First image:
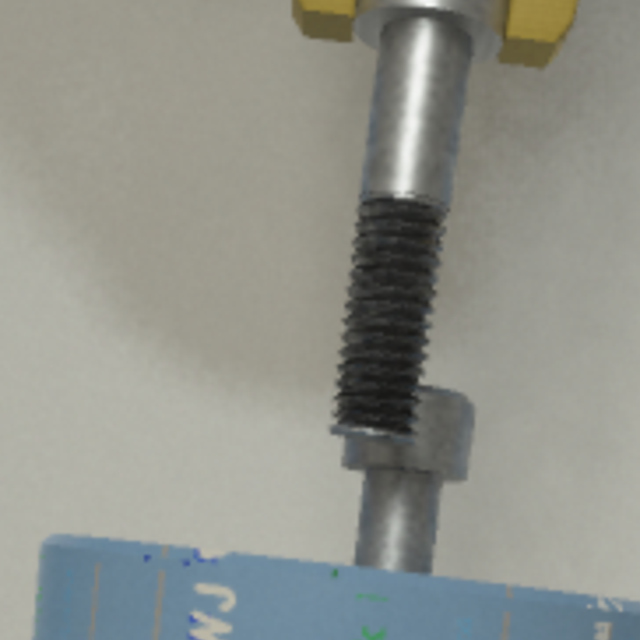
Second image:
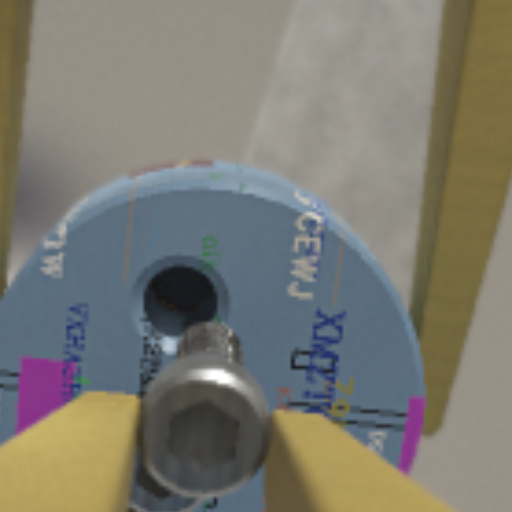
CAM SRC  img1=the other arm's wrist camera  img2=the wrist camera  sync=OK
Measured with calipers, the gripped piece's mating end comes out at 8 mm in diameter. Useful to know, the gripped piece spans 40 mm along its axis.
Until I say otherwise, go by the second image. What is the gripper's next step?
Tilt the gripped piece's back end 2 degrees toward the bottom of the picture, pivoting on its tip. Move the gripped piece 3.6 mm to the left and 3.6 mm toward the top of the picture. Then push it straight in.
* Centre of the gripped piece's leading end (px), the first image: [371, 439]
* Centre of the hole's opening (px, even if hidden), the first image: [404, 574]
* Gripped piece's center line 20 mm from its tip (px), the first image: [405, 195]
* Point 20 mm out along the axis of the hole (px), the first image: [433, 332]
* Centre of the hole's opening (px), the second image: [180, 305]
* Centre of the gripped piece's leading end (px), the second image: [209, 352]
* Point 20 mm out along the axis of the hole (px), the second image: [177, 339]
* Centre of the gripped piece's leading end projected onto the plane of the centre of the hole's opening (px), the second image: [208, 333]
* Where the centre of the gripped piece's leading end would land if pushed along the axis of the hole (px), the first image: [356, 568]
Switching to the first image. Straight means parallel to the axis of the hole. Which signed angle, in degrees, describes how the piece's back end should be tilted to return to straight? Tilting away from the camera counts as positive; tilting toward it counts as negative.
+2°
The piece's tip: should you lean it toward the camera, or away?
toward
